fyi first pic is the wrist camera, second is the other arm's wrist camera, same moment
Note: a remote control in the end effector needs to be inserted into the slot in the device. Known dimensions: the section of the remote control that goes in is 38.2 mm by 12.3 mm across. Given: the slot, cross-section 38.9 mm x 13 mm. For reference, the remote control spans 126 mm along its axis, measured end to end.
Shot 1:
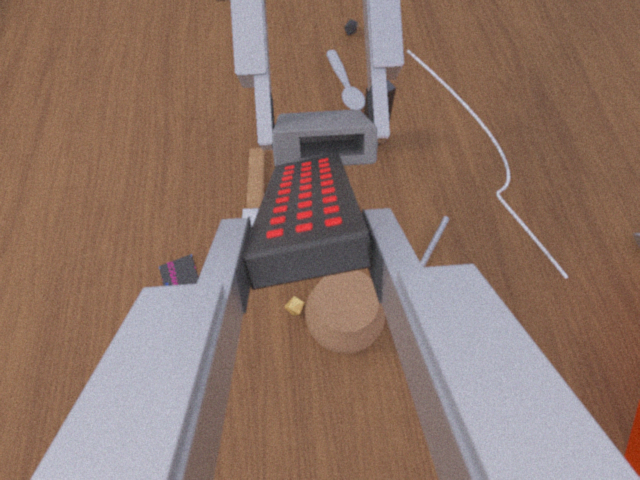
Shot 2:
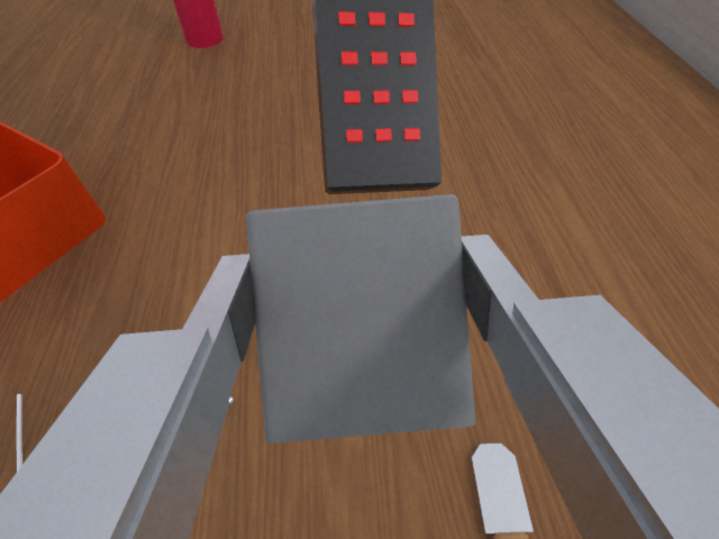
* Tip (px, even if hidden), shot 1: (309, 168)
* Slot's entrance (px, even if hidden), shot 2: (339, 207)
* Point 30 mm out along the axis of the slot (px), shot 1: (336, 158)
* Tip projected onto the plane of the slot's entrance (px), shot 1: (308, 166)
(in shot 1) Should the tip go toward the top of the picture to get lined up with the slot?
Yes
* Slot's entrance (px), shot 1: (332, 146)
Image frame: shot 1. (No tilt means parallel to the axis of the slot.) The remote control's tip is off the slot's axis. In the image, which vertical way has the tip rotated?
Down
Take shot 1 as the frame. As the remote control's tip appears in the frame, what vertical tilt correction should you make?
Tip tilted up
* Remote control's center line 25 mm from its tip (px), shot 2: (377, 115)
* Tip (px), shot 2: (382, 190)
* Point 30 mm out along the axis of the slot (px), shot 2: (331, 111)
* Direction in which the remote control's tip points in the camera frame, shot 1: [-0.02, -0.39, 0.92]
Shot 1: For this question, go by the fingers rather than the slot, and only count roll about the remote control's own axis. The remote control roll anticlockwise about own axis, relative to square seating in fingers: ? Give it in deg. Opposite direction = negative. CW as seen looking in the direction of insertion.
9
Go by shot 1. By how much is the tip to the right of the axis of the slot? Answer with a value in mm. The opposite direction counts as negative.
-14
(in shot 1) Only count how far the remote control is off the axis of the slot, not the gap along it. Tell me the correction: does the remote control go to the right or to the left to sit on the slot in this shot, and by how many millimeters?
To the right, 14 millimeters
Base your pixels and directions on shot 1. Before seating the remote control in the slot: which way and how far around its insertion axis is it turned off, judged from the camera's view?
counterclockwise 9°
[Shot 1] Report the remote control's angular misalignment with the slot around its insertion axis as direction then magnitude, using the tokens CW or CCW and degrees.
CCW 9
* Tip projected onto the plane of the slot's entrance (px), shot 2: (383, 208)
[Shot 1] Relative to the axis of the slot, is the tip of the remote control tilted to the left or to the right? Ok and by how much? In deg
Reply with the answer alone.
1° right
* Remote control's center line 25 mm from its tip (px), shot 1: (308, 179)
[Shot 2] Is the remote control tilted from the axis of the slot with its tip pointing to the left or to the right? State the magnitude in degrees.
1° left
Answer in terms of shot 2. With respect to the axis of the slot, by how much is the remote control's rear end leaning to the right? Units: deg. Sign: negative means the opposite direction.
1
